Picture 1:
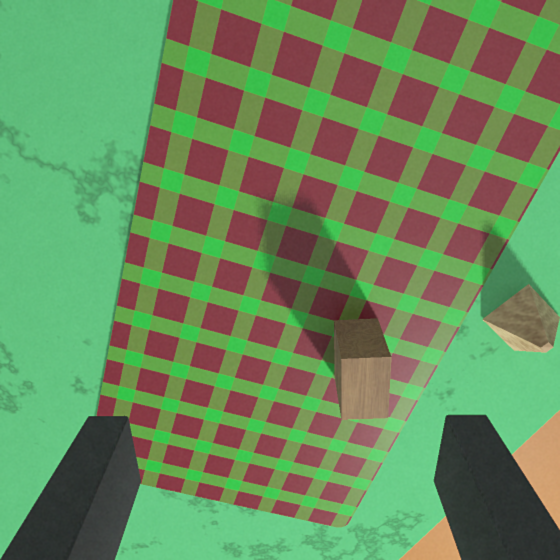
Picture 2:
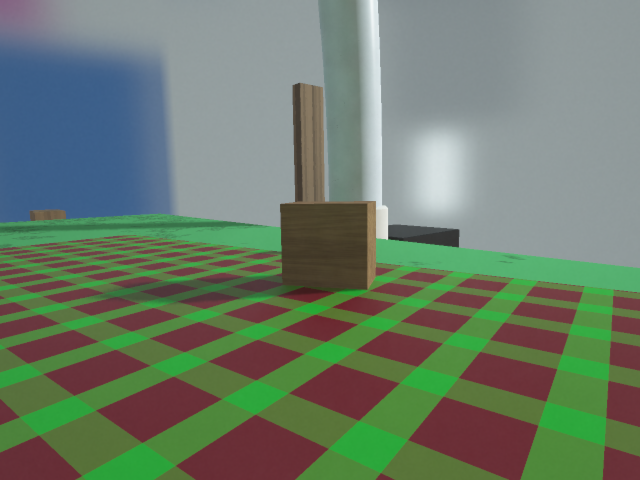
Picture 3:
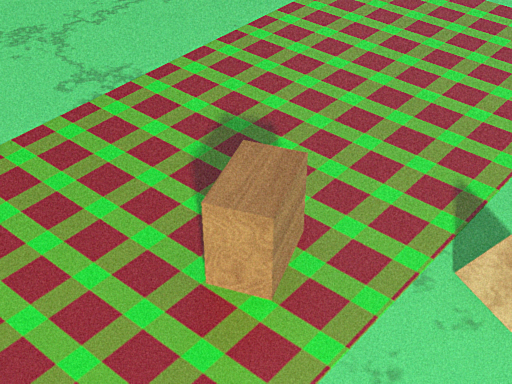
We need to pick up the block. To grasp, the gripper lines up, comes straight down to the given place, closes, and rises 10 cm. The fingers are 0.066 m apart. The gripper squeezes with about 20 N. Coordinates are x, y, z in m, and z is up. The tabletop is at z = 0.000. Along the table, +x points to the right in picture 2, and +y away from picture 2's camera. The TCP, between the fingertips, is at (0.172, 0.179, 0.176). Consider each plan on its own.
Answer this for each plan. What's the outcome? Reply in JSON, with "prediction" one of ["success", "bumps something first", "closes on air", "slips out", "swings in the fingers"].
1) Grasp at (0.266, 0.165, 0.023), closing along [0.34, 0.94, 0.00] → {"prediction": "bumps something first"}
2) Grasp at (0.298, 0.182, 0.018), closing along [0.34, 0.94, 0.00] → {"prediction": "success"}
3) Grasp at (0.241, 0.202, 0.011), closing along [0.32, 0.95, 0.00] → {"prediction": "closes on air"}
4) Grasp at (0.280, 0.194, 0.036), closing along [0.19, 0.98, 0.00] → {"prediction": "success"}
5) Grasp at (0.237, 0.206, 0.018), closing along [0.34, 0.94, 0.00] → {"prediction": "closes on air"}
